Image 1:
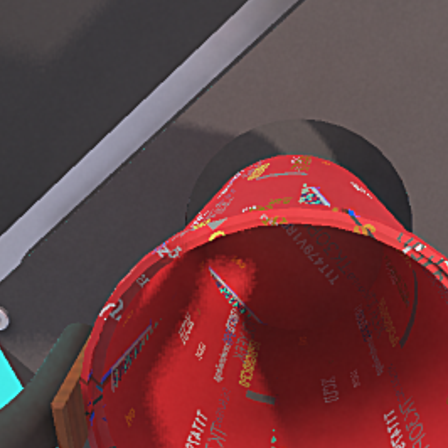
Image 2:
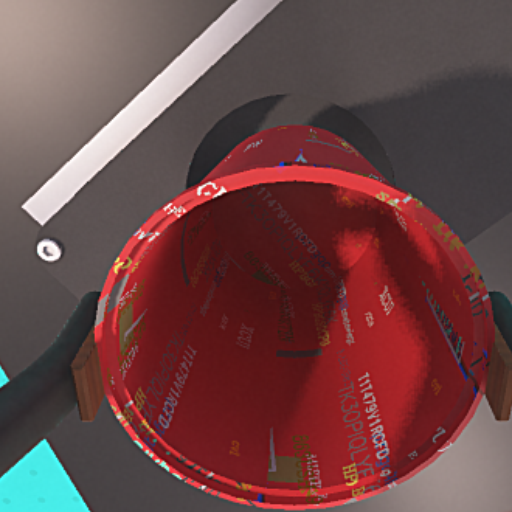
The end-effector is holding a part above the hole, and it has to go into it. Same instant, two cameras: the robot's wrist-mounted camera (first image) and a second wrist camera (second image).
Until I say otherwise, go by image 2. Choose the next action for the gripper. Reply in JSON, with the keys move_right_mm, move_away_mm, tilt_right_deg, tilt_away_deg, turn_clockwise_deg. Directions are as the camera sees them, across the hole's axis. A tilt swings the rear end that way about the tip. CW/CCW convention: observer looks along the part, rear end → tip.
{"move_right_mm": -1.1, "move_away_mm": 0.3, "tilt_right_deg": -1, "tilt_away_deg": 0, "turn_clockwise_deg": 0}
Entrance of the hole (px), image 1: (299, 236)
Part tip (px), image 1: (294, 248)
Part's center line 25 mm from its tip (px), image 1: (294, 293)
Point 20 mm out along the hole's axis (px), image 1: (300, 268)
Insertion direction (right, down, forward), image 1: [-0.01, -0.47, 0.89]
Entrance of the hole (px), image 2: (290, 203)
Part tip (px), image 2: (294, 212)
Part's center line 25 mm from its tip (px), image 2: (294, 252)
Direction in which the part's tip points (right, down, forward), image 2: [0.00, -0.46, 0.89]
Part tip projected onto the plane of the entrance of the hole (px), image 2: (295, 202)
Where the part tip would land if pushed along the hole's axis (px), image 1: (294, 237)
